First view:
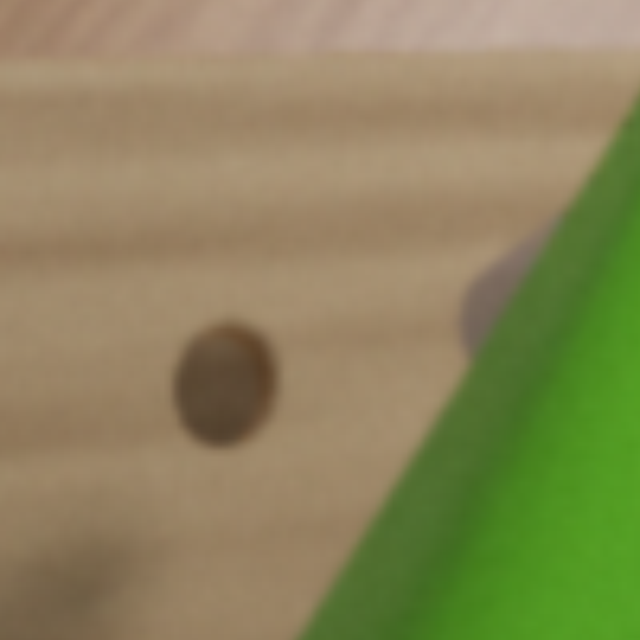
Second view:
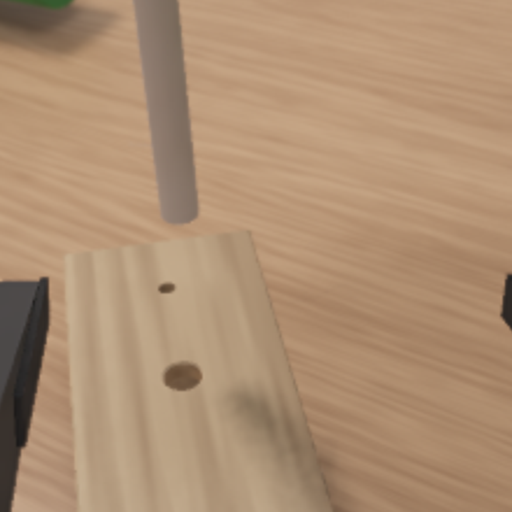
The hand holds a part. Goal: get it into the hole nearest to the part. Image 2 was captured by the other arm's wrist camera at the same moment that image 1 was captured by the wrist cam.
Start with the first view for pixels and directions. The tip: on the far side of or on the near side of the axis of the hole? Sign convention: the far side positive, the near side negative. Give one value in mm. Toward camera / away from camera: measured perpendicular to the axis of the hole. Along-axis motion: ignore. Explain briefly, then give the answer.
The first view: tip at [508, 324], hole at [226, 384]
The second view: tip at [180, 215], hole at [182, 375]
Let g be the gap along the axis, d the offset away from the first view's camera, and s the offset downward in the first view
s ≈ 4.5 mm
In the first view it looks 12.5 mm out along the axis: 0.34 g + 0.94 d - 0.04 s = 12.5
In the second view it looks 21.9 mm out along the axis: 0.73 g + 0.62 d + 0.3 s = 21.9
Solving: g = 24.1 mm, d = 4.8 mm
So: 4.8
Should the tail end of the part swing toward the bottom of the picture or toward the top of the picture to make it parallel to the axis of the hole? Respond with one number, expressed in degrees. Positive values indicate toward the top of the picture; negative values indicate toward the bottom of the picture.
-2
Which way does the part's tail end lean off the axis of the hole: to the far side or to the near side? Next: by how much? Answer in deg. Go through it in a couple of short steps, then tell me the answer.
If it were straight, the part would be seen about 25° from end-on
It's seen about 23° from end-on
Its tail end leans 25 - 23 = 2° to the near side, so its tip points to the far side
So: near side, 2°
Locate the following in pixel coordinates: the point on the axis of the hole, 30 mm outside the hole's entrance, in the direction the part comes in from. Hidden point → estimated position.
[435, 248]
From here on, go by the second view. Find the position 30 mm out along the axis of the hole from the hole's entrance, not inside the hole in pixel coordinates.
[164, 206]
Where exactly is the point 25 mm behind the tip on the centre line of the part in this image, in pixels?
[161, 51]
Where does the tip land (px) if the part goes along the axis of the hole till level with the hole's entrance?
[193, 346]
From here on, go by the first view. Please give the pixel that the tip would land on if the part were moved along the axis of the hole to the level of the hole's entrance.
[331, 425]
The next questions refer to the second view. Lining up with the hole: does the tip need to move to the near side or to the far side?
near side
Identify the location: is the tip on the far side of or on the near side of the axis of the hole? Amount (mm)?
far side, 6.1 mm
